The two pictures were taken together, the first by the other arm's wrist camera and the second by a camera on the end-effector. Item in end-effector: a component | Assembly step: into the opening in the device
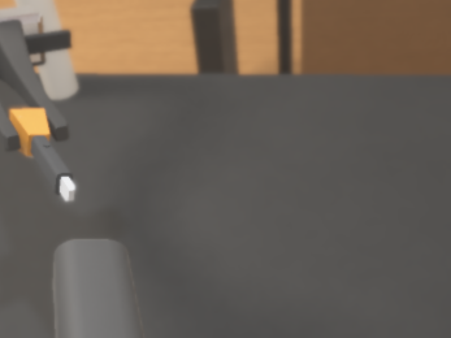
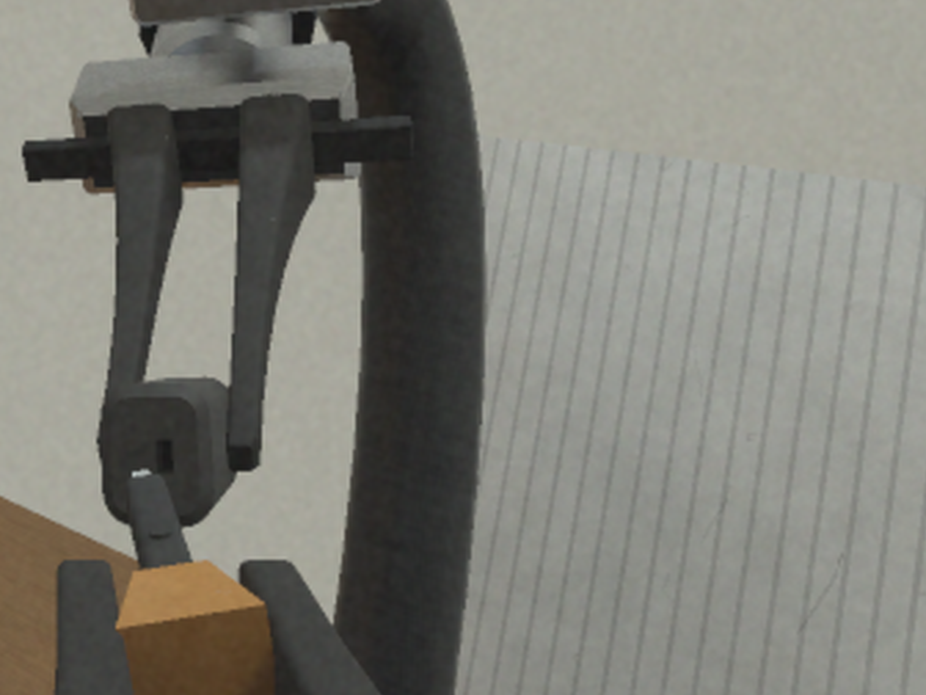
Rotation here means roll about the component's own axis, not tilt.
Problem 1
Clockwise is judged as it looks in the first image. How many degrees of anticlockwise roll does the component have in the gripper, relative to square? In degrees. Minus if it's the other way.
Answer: -9.4
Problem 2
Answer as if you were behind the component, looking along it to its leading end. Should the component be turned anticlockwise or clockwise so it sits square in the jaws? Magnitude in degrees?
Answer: clockwise, 9.4°
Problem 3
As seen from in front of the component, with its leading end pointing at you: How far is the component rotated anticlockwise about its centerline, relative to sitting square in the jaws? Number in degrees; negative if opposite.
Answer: -9.4
